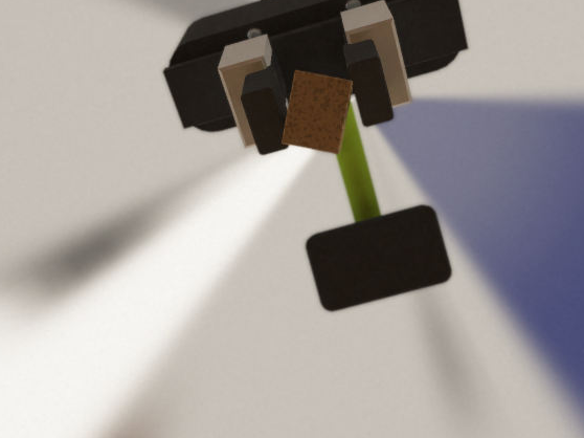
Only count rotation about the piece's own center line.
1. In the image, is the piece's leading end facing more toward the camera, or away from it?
toward

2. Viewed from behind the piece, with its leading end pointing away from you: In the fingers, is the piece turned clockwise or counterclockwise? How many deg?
counterclockwise, 26°

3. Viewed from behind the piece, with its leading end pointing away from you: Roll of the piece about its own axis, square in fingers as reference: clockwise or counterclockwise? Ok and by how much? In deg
counterclockwise, 26°

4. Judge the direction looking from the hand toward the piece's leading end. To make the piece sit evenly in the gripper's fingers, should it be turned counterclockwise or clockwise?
clockwise

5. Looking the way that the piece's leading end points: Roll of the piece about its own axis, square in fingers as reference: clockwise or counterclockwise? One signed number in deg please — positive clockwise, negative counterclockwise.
-26
